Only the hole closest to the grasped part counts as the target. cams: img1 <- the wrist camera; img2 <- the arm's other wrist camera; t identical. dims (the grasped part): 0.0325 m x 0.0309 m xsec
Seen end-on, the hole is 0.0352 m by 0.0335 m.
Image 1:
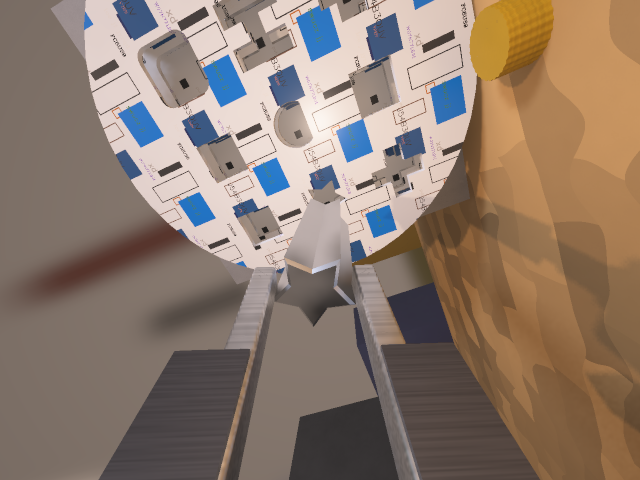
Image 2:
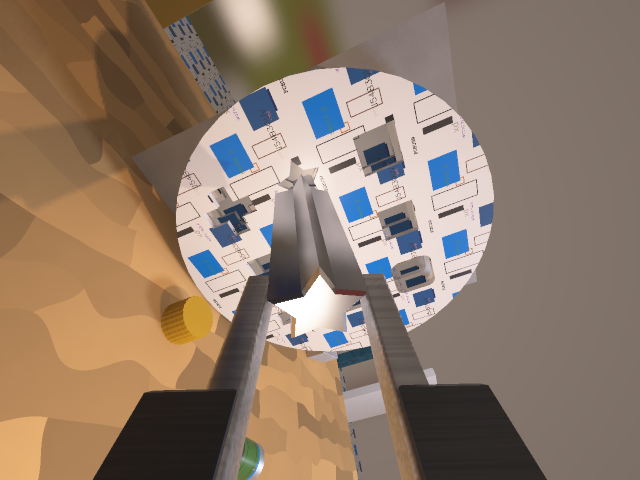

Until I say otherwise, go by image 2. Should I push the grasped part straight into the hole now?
No. Swing the grasped part's rear end 5° to the left and 2° toward the viewer, pivoting on its tip. Turn it 22° anticlockwise, as seen from its rear end. Move the grasped part 1.7 mm to the left and 0.9 mm away from the viewer. Then guide it straight in.
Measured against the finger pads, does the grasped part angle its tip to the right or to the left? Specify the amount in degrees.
6° left
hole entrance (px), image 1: (326, 200)
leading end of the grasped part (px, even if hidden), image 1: (325, 217)
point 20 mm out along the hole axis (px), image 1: (327, 207)
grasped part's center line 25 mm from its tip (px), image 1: (323, 229)
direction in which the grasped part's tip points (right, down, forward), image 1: [0.07, -0.39, 0.92]
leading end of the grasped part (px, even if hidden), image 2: (301, 199)
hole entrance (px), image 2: (300, 182)
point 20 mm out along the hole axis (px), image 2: (300, 190)
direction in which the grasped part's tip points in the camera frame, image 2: [-0.12, -0.52, 0.84]
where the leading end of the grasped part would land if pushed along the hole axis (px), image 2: (303, 181)
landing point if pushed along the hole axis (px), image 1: (324, 201)
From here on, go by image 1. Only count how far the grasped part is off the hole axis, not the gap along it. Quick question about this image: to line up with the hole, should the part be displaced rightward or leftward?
It should be displaced rightward.
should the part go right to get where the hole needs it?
yes
